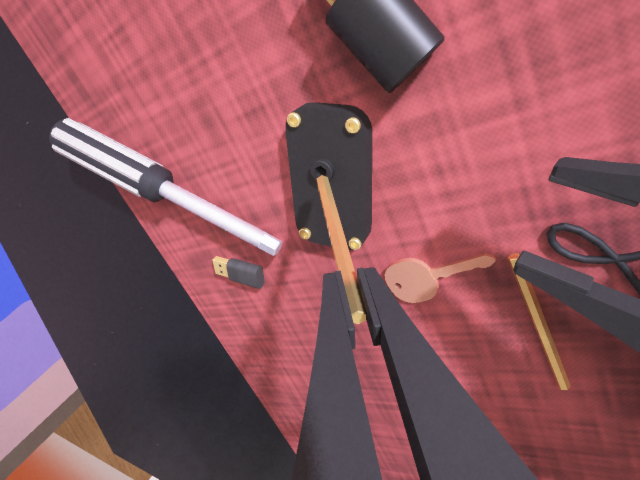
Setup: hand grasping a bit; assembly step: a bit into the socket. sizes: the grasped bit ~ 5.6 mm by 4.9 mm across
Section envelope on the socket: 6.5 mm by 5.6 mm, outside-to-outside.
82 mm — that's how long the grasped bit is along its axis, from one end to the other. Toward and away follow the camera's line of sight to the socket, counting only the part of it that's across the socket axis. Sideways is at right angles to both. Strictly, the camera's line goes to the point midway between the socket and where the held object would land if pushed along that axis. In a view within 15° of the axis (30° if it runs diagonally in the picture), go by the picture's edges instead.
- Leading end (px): (322, 180)
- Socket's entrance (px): (320, 172)
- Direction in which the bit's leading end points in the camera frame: [-0.12, -0.59, 0.80]

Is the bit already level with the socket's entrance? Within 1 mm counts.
No
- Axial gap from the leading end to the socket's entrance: 10.2 mm
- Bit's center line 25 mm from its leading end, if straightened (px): (295, 207)
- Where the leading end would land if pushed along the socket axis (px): (331, 170)
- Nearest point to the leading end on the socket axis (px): (311, 181)

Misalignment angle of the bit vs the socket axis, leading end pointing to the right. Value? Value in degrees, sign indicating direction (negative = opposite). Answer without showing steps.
-24

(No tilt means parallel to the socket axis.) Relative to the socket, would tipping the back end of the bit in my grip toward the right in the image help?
No

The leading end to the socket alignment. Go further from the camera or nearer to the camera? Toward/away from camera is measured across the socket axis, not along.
Further
